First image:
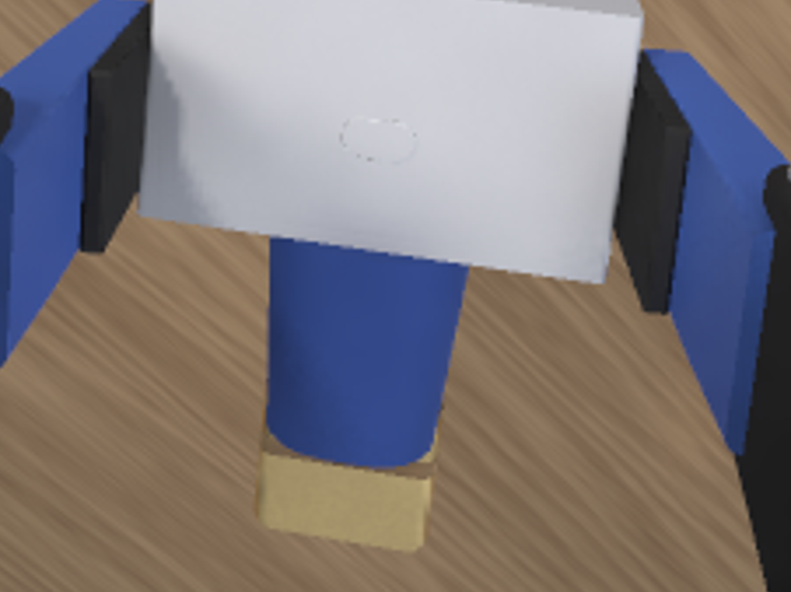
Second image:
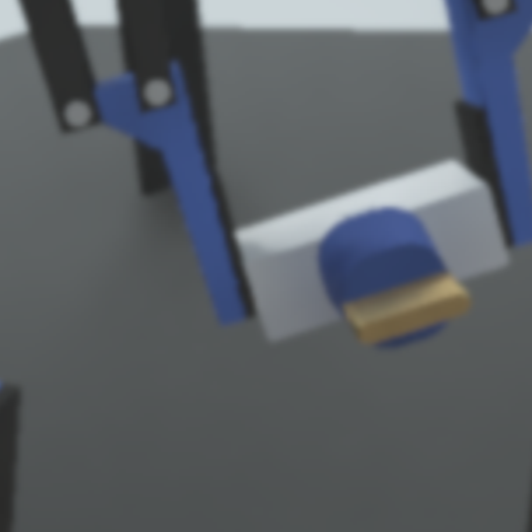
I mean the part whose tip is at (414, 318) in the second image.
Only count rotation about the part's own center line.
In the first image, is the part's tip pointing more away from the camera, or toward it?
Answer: Away
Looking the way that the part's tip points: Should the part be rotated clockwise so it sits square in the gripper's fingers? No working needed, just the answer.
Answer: No
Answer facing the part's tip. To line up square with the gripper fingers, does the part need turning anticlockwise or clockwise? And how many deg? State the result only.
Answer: Clockwise, 3.4 deg
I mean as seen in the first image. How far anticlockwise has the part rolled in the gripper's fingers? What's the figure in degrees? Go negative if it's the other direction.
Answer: -3.4
